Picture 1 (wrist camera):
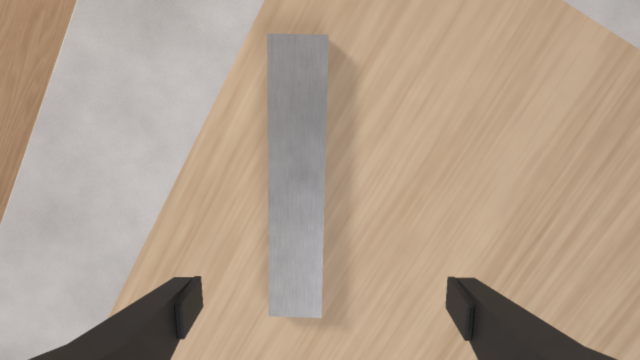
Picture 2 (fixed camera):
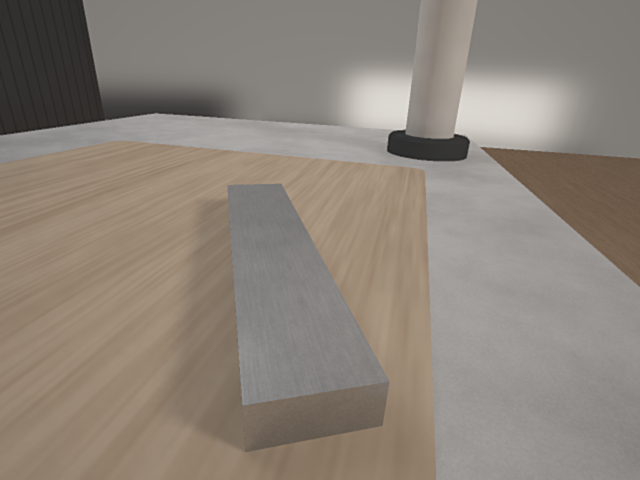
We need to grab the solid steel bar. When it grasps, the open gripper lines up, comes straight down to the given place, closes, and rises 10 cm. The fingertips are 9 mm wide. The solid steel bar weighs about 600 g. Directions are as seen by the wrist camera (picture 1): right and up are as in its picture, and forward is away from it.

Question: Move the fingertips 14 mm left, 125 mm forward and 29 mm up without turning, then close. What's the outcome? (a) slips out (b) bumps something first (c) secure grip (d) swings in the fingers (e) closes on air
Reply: c

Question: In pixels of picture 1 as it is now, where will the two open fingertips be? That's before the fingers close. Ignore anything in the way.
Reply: (243, 182) and (353, 182)

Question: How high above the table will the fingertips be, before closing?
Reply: 6 mm

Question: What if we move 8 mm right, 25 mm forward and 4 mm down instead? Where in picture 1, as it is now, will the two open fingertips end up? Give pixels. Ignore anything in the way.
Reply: (248, 282) and (444, 283)

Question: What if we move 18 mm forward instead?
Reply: (219, 275) and (427, 275)

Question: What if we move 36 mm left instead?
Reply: (70, 291) and (312, 291)

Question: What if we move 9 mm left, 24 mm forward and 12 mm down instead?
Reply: (198, 304) and (395, 305)

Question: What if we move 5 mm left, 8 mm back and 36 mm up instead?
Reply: (174, 159) and (437, 158)

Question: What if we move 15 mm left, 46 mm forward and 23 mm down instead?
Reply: (201, 316) and (370, 317)
